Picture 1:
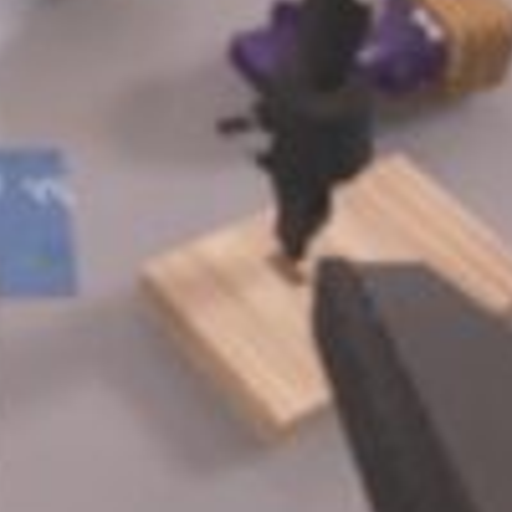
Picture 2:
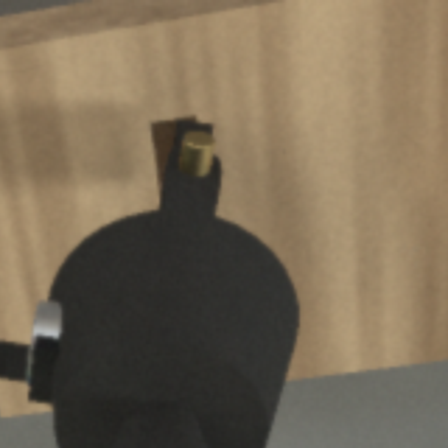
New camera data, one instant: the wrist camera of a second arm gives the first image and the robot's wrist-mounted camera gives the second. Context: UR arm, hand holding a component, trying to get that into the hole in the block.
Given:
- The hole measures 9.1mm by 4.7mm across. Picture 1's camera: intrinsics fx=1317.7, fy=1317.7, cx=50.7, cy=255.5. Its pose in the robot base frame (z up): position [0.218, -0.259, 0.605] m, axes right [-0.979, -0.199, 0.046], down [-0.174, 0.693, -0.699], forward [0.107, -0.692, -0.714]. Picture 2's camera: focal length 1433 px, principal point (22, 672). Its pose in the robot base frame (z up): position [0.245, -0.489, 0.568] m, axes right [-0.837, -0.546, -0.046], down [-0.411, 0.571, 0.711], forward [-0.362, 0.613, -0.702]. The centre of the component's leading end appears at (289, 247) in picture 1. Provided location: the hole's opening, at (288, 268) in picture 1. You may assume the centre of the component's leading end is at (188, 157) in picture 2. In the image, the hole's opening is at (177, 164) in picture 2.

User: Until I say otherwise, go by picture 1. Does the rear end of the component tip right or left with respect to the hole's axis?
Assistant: left
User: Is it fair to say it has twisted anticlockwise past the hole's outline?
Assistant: No
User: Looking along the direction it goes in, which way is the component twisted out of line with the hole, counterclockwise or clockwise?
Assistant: It's twisted 15.6° clockwise out of line.
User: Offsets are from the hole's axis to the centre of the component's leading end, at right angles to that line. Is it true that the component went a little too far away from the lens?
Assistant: Yes
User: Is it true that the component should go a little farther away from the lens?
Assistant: No
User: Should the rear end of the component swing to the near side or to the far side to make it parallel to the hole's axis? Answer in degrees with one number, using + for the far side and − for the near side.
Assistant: 5.7
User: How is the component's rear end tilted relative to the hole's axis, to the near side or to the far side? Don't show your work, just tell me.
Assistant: near side
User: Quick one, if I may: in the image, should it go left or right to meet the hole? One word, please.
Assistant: right
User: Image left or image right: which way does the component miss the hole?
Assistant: Image left
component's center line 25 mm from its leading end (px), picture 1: (307, 154)
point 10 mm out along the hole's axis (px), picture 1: (297, 230)
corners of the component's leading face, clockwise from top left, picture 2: (177, 117), (213, 122), (199, 196), (164, 191)
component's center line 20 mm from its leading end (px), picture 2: (176, 271)
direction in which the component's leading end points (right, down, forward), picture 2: [0.13, -0.75, 0.65]
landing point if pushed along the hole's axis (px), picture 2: (187, 142)
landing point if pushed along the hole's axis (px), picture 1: (286, 259)
